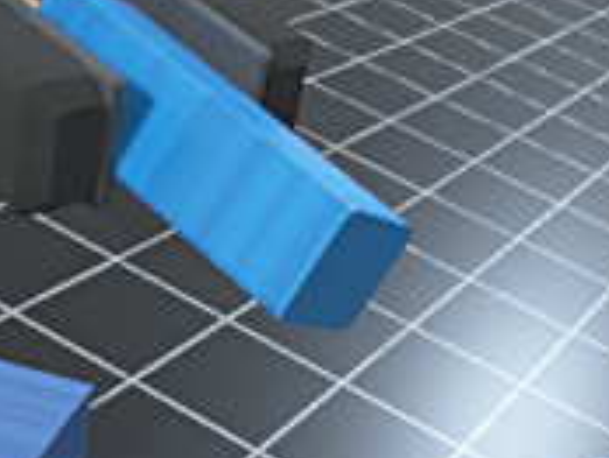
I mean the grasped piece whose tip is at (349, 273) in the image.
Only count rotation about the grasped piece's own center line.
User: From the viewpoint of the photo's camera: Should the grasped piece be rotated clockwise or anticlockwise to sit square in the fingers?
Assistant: anticlockwise
